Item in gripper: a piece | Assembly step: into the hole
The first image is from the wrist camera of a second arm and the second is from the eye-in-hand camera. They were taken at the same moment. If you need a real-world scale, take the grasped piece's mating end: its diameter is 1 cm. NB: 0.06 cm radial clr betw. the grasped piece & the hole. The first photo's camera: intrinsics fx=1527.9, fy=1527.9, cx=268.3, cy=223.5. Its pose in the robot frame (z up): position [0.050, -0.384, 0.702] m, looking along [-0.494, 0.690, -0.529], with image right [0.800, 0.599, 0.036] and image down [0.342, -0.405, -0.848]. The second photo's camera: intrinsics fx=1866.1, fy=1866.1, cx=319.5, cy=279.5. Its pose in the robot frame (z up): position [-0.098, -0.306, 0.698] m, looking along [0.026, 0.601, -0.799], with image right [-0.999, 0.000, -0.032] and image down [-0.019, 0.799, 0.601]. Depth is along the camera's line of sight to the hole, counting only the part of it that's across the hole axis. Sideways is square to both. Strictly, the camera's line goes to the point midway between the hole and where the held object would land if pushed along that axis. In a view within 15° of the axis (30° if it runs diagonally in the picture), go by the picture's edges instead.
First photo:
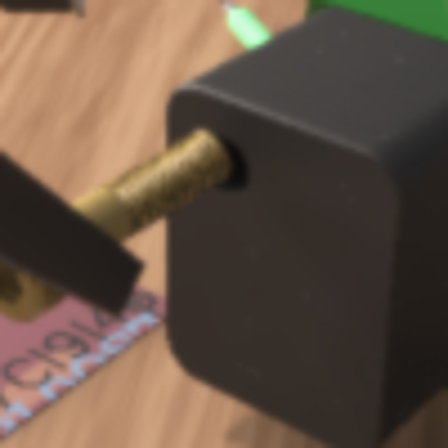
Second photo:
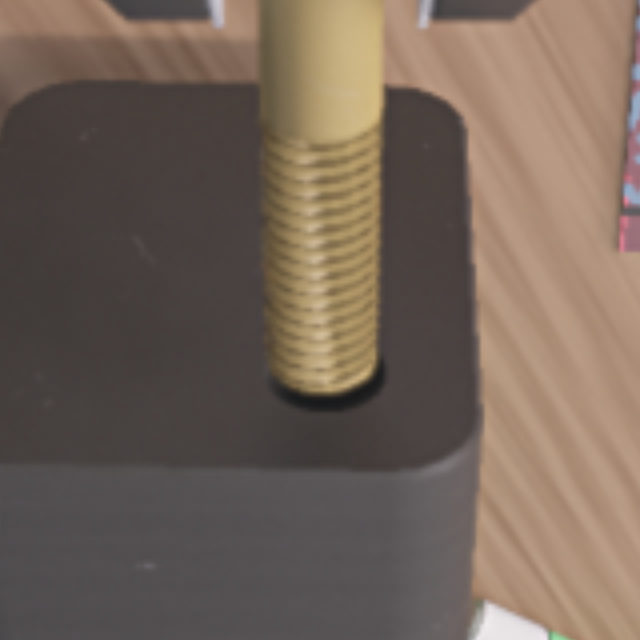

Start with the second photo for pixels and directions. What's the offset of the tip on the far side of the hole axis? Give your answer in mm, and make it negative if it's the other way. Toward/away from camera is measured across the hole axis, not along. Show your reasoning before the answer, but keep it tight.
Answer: The second photo: tip at (320, 358), hole at (325, 372)
The first photo: tip at (209, 156), hole at (224, 165)
Let g be the gap along the axis, d the offset away from the second photo's camera, and s the offset to the right in the second photo
s ≈ -0.4 mm
In the second photo it looks 1.2 mm out along the axis: 0.77 g + 0.64 d = 1.2
In the first photo it looks -2.7 mm across the axis (down is positive): 0.75 d - 0.66 s = -2.7
Solving: g = 4.8 mm, d = -4.0 mm
So: -4.0
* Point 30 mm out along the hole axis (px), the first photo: (111, 234)
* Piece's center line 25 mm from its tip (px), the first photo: (113, 214)
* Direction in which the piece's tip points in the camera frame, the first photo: [0.60, -0.40, 0.69]
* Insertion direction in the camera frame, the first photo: [0.60, -0.41, 0.69]
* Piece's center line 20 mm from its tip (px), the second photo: (320, 169)
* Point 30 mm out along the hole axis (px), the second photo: (326, 89)
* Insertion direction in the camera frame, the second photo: [0.00, 0.80, 0.60]
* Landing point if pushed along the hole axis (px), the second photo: (320, 401)
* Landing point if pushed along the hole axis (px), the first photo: (226, 146)
